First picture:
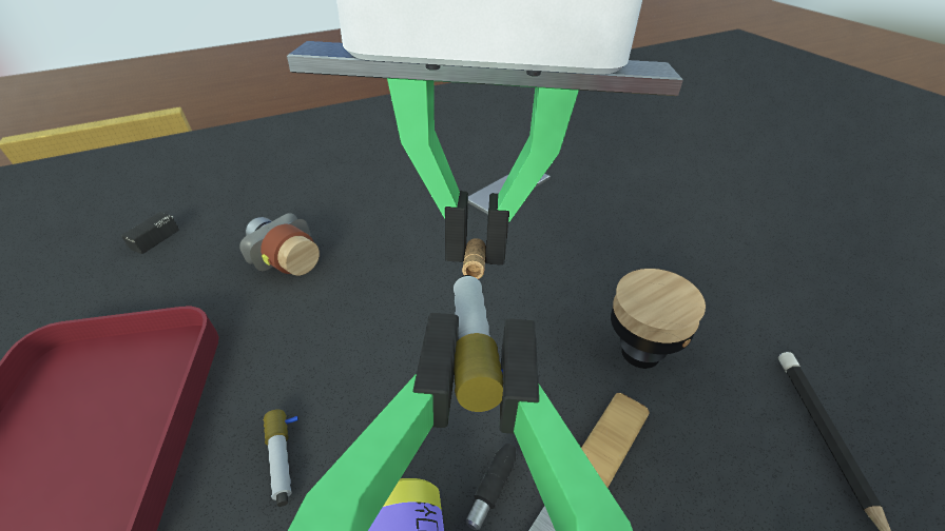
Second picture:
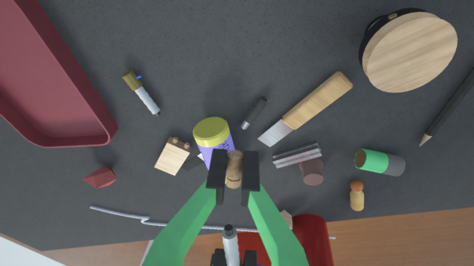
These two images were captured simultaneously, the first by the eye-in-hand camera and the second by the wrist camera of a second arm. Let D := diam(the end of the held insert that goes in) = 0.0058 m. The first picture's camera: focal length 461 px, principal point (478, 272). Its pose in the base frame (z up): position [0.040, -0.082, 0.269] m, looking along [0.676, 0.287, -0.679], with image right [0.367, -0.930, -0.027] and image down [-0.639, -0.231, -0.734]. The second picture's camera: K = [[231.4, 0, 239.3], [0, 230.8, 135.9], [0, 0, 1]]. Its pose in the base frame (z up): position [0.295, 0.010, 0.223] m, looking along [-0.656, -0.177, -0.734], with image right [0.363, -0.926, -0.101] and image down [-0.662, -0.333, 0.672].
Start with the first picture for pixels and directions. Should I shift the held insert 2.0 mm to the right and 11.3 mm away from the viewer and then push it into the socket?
Not yet. Swing the held insert's rear end 7.6 deg to the left, pivoting on its tip. Then make that move, and push it straight in.

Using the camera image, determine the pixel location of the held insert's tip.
(466, 281)

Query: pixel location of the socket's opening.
(473, 271)

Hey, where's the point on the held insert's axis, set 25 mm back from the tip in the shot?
(471, 320)

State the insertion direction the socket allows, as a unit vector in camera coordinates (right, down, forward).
[0.05, -0.49, 0.87]

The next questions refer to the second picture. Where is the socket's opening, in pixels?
(233, 183)

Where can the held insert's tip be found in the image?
(228, 227)

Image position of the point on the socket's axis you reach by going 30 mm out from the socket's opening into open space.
(231, 216)

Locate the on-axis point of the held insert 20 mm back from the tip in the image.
(231, 246)

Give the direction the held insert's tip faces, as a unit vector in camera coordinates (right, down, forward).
[-0.07, -0.87, -0.48]

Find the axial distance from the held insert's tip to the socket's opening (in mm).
28.0

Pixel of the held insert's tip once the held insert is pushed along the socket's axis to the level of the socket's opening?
(230, 196)

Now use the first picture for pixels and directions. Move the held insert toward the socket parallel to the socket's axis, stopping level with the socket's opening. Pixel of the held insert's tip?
(471, 247)
